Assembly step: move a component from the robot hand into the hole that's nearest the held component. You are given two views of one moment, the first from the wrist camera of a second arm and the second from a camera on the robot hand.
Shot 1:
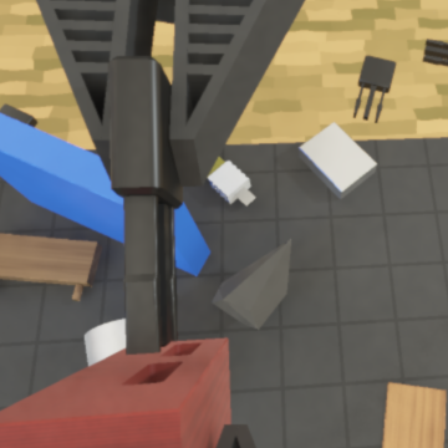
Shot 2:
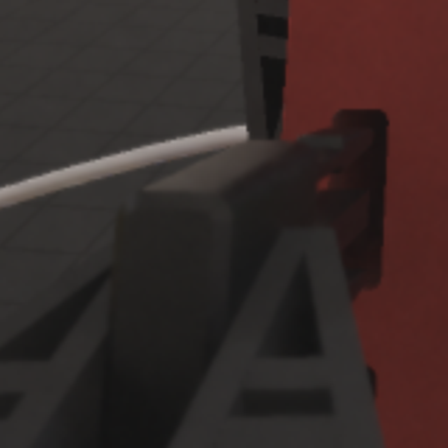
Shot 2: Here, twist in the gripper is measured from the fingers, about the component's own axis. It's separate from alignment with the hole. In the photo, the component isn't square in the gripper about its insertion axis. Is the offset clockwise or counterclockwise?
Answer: Clockwise
